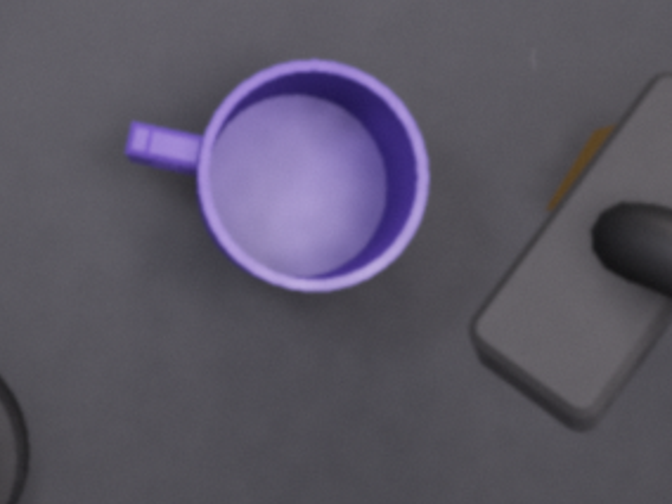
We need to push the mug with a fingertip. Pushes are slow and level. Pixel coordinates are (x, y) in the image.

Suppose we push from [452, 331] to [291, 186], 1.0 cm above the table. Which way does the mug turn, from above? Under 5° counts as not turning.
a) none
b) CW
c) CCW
a
